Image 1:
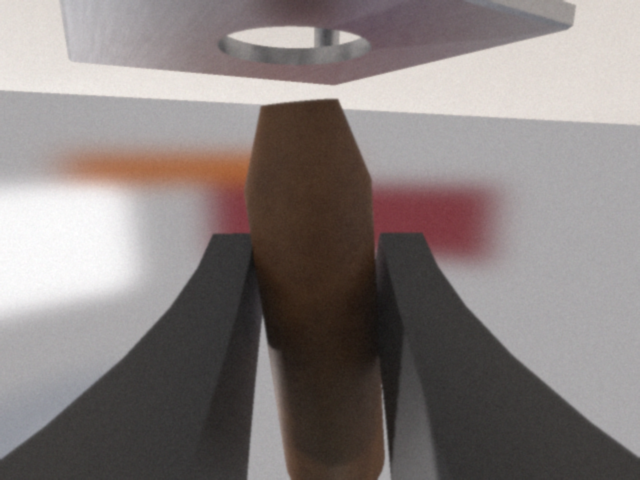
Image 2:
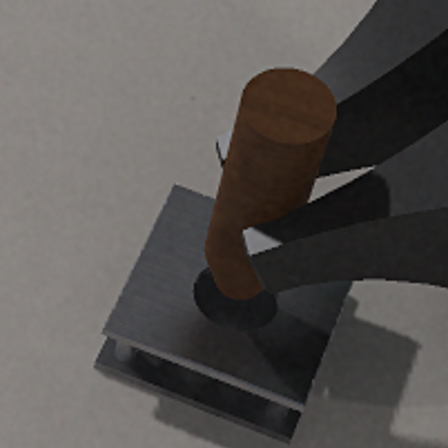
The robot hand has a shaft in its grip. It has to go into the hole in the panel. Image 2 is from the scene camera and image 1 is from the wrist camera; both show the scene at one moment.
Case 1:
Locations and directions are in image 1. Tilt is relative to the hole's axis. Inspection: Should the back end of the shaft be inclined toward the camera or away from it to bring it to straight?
The back end should be inclined 4° toward the camera.
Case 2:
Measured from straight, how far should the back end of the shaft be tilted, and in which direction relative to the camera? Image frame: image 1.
4°, toward the camera
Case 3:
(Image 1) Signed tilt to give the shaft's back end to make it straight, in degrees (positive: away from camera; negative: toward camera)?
-4°
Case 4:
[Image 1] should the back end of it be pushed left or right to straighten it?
left
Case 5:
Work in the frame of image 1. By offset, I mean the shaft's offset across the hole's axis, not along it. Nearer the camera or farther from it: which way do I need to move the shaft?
Nearer the camera.
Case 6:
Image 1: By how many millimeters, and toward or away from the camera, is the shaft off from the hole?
0.9 mm away from the camera.
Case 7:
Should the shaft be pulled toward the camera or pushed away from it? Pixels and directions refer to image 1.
pulled
